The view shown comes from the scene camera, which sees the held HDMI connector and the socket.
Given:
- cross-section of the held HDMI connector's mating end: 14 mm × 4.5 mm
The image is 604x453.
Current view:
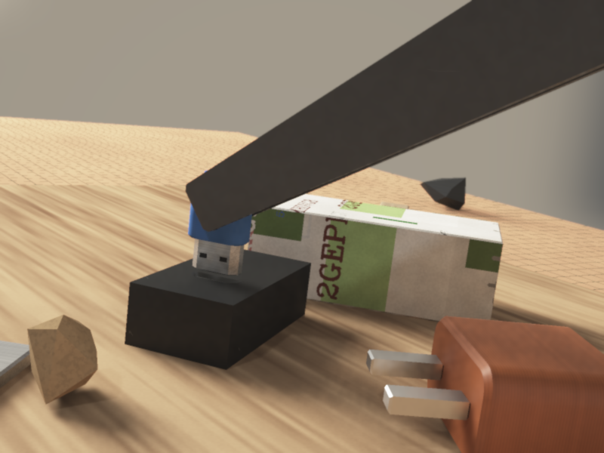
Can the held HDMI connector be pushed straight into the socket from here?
Yes. It's lined up and straight, so slide it straight in.
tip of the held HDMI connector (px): (215, 270)
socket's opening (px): (213, 277)
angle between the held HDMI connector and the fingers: 56°
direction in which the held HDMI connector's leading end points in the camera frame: [-0.11, 0.97, 0.19]
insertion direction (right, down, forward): [-0.12, 0.98, 0.19]
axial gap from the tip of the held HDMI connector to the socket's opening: 2 mm
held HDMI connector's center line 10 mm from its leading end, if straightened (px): (218, 235)
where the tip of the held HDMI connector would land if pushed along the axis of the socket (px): (214, 277)
